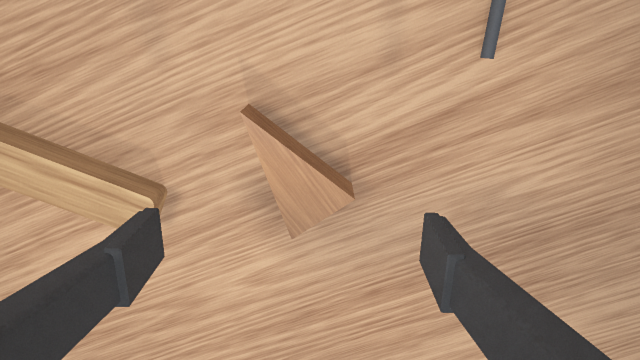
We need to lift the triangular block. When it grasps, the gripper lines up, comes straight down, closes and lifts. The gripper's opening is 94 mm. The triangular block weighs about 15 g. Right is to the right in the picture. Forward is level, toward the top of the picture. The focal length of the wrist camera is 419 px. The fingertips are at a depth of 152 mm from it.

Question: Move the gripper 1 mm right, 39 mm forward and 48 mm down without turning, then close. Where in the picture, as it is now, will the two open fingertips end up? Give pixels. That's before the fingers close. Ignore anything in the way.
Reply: (192, 103) and (405, 106)

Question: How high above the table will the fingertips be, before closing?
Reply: 14 mm

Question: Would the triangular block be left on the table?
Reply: No
